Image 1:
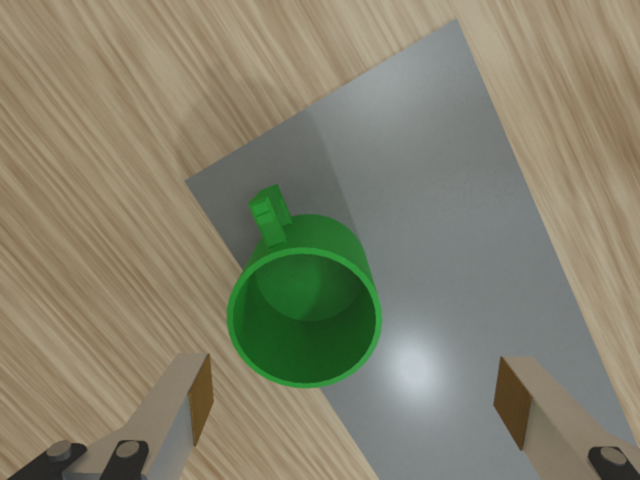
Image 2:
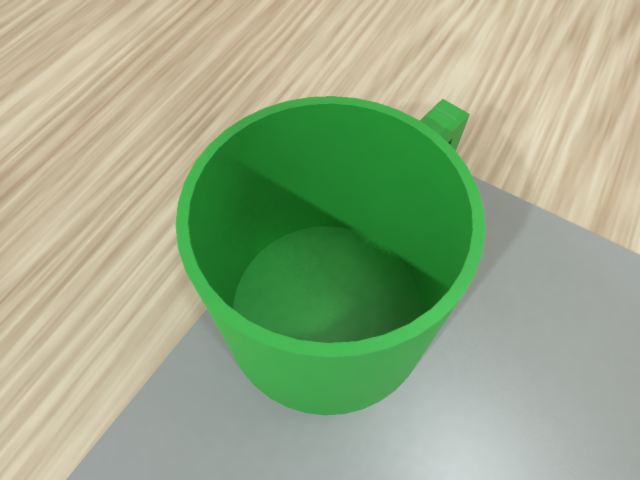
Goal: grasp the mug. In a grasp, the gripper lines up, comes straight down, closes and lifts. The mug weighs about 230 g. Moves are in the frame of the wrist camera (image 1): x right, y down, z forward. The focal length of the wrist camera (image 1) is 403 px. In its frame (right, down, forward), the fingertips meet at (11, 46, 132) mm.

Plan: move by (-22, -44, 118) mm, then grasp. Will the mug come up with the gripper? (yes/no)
yes

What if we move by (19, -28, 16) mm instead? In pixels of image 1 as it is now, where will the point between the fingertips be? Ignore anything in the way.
(402, 288)

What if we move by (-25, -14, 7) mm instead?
(279, 332)
